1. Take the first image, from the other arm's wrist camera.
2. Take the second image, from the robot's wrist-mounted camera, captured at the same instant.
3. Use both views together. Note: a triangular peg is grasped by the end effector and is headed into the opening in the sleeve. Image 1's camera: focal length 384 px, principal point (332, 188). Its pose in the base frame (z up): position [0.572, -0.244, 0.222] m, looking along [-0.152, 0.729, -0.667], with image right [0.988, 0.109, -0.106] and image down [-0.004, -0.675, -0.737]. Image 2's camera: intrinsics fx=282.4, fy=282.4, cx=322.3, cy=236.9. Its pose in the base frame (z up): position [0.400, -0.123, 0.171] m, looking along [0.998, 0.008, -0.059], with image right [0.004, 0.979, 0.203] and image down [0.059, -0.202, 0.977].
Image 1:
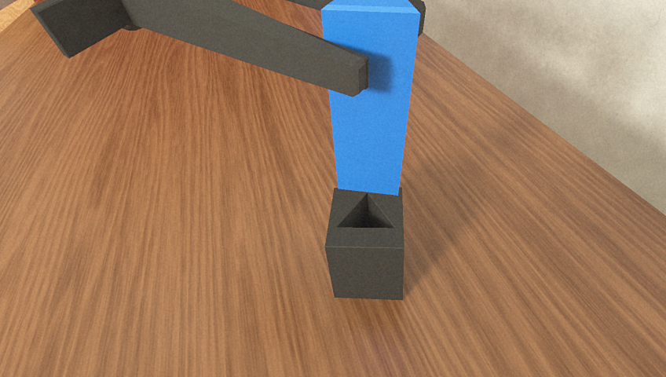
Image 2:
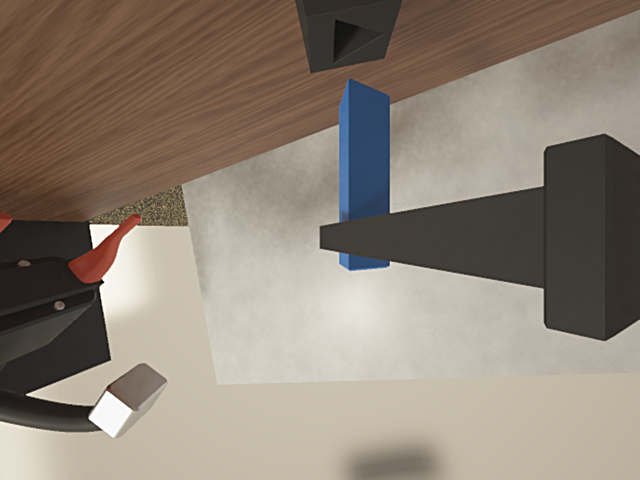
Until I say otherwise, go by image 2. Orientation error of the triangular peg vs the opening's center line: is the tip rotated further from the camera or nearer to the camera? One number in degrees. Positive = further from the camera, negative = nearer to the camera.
0

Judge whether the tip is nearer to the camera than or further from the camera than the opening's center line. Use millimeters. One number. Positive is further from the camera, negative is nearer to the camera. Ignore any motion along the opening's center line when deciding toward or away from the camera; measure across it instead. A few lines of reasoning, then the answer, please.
Image 2: tip at (359, 92), opening at (350, 41)
Image 1: tip at (369, 179), opening at (365, 214)
Let g be the gap along the axis, d the offset away from image 2's camera, and s the offset to the right in image 2
s ≈ -1.8 mm
In image 2 it looks 25.5 mm out along the axis: 0.81 g + 0.59 d = 25.5
In image 1 it looks 3.6 mm across the axis (right is positive): 0.99 d - 0.15 s = 3.6
Solving: g = 29.0 mm, d = 3.4 mm
So: 3.4

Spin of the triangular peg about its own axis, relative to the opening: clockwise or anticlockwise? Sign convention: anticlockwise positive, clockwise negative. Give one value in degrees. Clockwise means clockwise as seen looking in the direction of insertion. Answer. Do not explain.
-5

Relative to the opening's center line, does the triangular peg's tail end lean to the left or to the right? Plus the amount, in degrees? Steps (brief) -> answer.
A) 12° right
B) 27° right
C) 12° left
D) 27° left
Tip at (359, 92)
50 mm back along its center line: (359, 177)
If it were straight, that would be at (377, 174)
The difference has a component of 18.4 px to the left
At about 1.75 px/mm, that's 18.4 / 1.75 = 10.5 mm
Its tail end leans asin(10.5 / 50) = 12° that way, so its tip points to the right
So: C
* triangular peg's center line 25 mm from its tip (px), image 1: (370, 149)
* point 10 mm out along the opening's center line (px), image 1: (365, 203)
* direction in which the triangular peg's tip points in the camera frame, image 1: [0.07, 0.58, 0.81]
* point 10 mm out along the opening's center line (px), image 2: (354, 57)
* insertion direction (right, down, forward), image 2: [-0.20, -0.98, 0.06]
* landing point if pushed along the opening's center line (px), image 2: (348, 46)
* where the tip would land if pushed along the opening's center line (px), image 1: (371, 215)

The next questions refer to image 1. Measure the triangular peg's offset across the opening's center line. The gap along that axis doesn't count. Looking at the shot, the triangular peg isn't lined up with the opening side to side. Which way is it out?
Right

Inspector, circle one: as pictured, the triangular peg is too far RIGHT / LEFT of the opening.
Right
